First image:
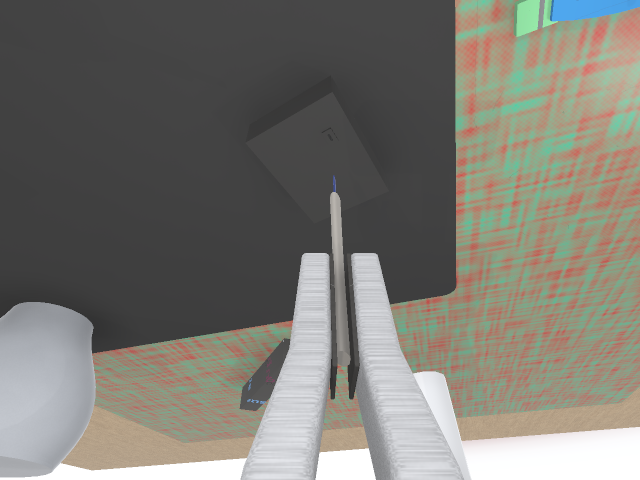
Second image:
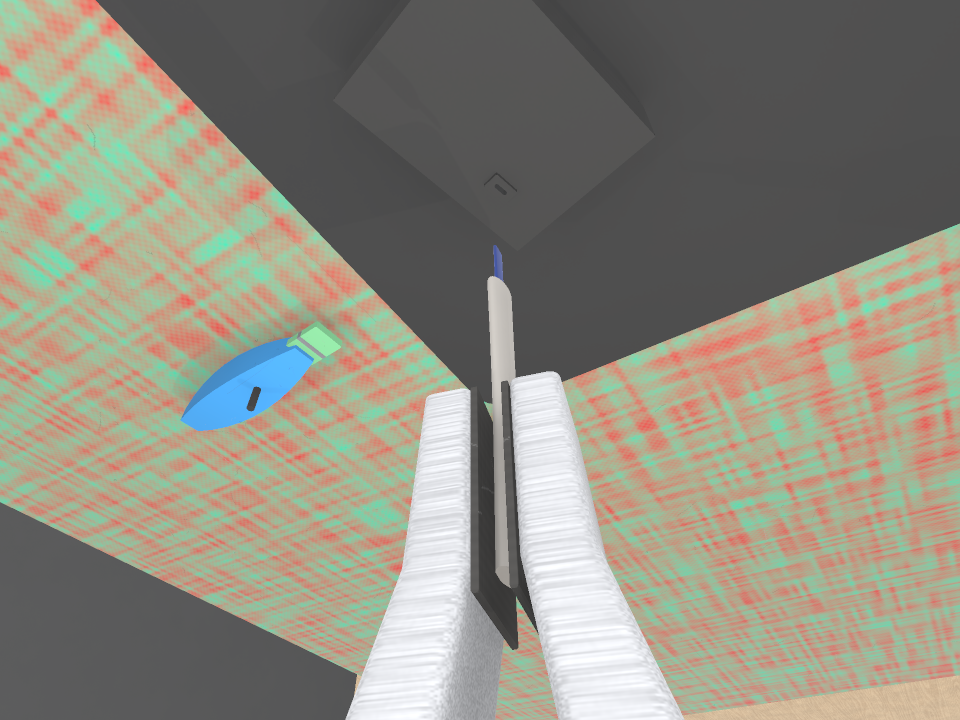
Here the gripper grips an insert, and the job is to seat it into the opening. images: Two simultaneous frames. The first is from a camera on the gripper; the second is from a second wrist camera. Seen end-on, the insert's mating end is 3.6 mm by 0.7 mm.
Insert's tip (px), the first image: [334, 178]

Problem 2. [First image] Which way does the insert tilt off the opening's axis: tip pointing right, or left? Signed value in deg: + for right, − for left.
0.7
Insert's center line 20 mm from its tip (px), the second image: [500, 309]
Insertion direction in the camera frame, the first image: [-0.01, -0.74, 0.68]
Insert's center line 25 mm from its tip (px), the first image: [336, 220]
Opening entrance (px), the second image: [500, 189]
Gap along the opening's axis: 29.0 mm
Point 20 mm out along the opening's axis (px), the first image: [331, 162]
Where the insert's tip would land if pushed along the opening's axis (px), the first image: [331, 140]
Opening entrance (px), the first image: [330, 137]

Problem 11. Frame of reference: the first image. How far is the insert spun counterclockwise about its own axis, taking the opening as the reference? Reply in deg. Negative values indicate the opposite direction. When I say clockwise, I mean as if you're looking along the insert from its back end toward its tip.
-20.5

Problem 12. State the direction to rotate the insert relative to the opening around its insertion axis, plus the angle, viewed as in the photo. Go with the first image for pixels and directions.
counterclockwise, 20.5°
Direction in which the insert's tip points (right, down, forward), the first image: [0.00, -0.72, 0.69]

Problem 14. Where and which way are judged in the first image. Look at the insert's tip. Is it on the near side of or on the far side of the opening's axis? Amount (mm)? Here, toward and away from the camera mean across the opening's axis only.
Far side, 1.7 mm

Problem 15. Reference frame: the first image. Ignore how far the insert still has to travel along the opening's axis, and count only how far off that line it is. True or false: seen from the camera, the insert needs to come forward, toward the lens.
True
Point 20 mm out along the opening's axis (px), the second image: [501, 233]

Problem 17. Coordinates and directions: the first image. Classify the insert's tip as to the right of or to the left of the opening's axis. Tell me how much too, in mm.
Right, 0.5 mm
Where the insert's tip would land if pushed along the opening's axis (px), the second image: [496, 184]
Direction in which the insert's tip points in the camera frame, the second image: [0.00, -0.72, 0.69]
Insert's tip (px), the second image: [497, 250]

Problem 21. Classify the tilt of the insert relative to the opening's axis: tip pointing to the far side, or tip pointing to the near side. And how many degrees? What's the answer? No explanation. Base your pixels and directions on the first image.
Far side, 1.4°

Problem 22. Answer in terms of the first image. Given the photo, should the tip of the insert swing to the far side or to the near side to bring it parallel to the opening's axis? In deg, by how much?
Near side, 1.4°

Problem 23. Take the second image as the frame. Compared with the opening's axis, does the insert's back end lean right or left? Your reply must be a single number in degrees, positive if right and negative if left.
1.1

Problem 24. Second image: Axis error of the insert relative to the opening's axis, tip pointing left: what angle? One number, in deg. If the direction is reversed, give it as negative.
1.1
